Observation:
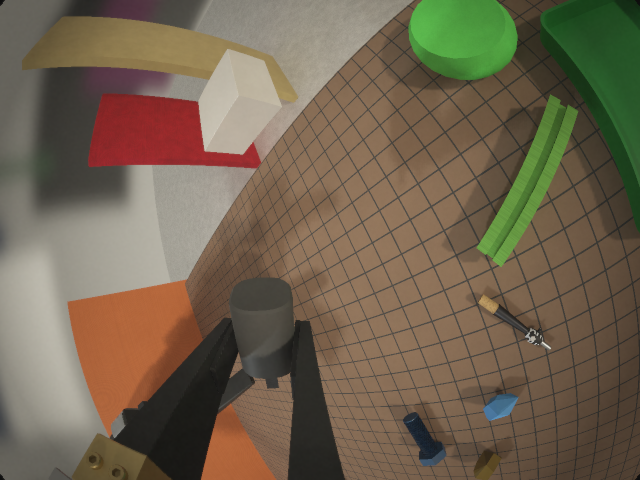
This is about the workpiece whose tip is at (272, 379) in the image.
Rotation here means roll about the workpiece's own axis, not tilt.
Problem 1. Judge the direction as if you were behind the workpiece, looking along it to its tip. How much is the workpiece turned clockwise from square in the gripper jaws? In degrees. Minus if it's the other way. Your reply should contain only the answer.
-9
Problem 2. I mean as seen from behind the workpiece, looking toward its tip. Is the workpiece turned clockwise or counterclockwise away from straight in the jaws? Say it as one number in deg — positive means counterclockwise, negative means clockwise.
9
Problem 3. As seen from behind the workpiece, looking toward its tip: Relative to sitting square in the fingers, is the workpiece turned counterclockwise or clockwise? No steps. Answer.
Counterclockwise
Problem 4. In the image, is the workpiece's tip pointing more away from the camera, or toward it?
Away
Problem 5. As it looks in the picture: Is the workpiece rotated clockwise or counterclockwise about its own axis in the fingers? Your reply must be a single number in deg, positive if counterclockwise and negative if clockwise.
9
